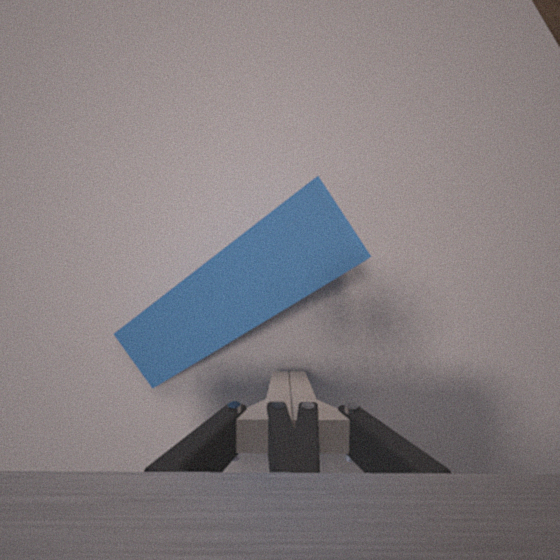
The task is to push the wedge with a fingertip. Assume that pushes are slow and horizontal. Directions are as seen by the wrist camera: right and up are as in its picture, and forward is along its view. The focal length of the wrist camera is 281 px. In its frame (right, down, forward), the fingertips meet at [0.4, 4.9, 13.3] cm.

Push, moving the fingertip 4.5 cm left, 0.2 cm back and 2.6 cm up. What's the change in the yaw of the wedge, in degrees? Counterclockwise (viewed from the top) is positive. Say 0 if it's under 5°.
-20

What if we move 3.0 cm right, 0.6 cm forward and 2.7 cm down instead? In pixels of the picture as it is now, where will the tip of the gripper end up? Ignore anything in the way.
[348, 433]

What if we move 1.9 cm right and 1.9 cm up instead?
[328, 343]

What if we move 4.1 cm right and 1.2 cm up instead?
[374, 357]
